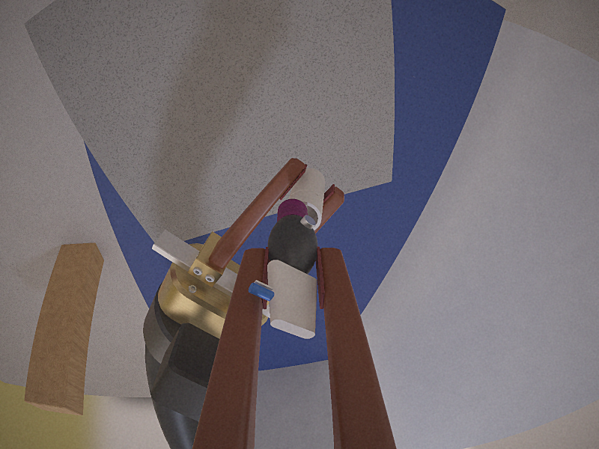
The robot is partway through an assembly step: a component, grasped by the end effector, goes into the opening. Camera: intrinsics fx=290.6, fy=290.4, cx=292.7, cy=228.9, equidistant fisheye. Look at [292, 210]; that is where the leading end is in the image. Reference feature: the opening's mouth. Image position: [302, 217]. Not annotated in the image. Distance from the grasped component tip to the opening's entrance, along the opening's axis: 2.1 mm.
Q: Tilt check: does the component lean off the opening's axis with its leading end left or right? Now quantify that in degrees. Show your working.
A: Leading end at [292, 210]
30 mm back along its center line: [292, 269]
If it were straight, that would be at [277, 268]
The difference has a component of 15.8 px right
At about 3.6 px/mm, that's 15.8 / 3.6 = 4.4 mm
Its tail end leans asin(4.4 / 30) = 8° that way, so its leading end points left
Answer: Left, 8°
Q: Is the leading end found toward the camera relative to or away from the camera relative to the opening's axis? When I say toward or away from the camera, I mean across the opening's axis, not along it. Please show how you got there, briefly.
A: Leading end at [292, 210], opening at [302, 217]
Gap along the axis ≈ 2.1 mm
Pushed straight in, it lands at [293, 207]
Its miss has a component of 7.7 px toward the camera
Scale that way ≈ 2.27 px/mm
Offset = 7.7 / 2.27 = 3.4 mm
Answer: Toward
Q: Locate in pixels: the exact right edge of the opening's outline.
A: [317, 221]
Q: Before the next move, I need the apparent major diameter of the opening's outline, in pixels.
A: 31 px
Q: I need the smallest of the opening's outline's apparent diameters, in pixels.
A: 25 px
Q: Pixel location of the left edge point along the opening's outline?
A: [287, 214]
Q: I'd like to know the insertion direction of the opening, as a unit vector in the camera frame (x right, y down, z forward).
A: [0.14, -0.58, 0.80]
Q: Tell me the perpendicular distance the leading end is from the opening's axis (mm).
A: 5.4 mm
